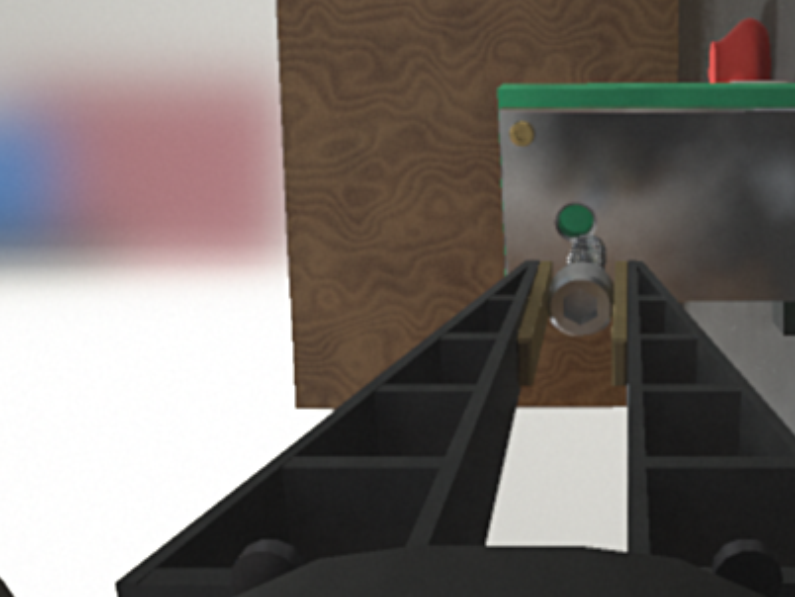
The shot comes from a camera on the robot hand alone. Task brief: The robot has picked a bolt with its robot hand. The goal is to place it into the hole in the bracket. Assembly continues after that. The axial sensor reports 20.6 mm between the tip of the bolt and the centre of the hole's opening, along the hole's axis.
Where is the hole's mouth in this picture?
[575, 222]
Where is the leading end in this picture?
[588, 250]
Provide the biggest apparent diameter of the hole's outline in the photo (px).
36
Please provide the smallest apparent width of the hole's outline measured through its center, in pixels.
34
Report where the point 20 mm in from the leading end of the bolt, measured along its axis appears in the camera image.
[583, 284]
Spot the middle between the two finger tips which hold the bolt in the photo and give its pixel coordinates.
[584, 279]
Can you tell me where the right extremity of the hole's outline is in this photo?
[593, 225]
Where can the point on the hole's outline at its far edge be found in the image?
[573, 239]
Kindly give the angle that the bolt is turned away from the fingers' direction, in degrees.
0
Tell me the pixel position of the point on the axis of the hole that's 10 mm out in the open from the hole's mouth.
[573, 235]
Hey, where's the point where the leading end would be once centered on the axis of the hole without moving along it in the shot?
[570, 250]
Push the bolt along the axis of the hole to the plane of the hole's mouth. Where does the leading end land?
[592, 222]
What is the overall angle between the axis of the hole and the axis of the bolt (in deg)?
0
